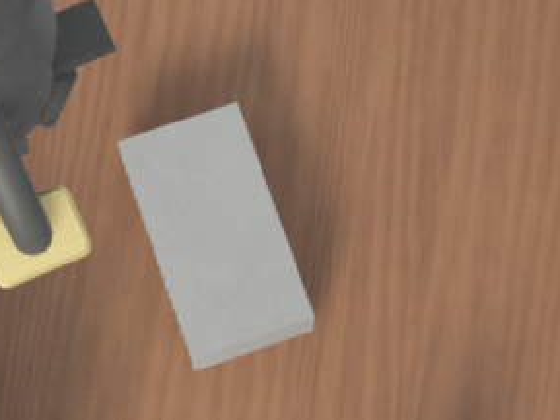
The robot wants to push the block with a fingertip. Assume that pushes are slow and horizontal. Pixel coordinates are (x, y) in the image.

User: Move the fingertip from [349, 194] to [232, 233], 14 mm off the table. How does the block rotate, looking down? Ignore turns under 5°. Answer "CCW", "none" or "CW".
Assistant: none
